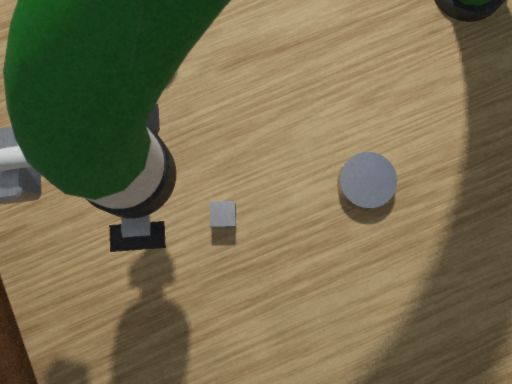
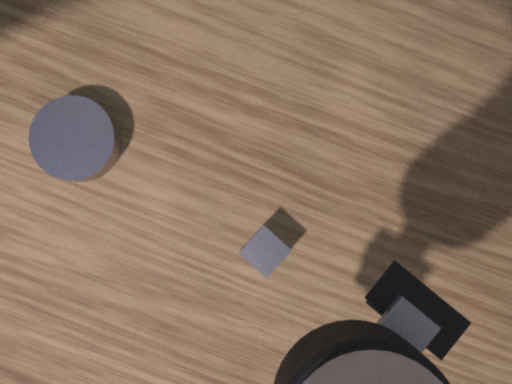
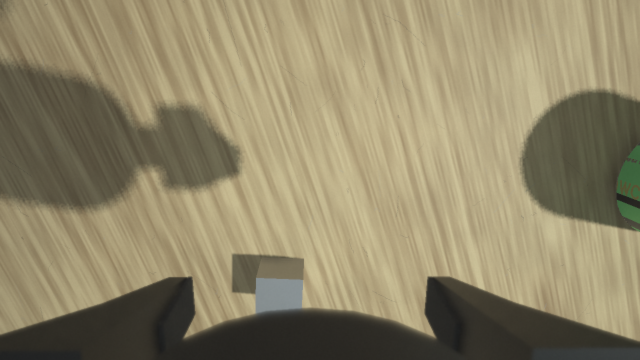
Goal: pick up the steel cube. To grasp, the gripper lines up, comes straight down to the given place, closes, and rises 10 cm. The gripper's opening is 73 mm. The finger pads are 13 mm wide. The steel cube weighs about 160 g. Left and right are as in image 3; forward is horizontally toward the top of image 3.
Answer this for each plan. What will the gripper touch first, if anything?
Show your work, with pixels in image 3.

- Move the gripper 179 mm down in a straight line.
Path of the gripper's tip: (310, 295) to (311, 168)
Height above the table: 124 mm to -55 mm
After 124 mm, a finger hits the table at (370, 178).
Answer: The table
